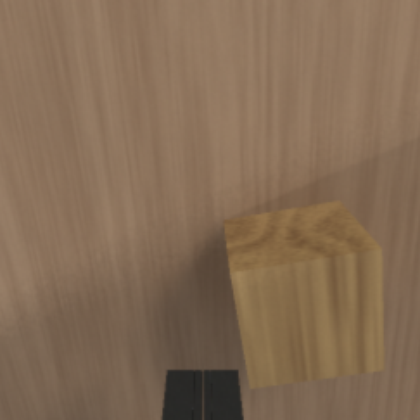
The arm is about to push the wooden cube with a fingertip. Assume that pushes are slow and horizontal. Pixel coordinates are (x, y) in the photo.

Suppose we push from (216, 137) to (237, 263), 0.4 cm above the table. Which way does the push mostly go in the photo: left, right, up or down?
down

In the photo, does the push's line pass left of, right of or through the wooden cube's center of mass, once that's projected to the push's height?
Left of it

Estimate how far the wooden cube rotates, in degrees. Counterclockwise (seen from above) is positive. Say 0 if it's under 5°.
39
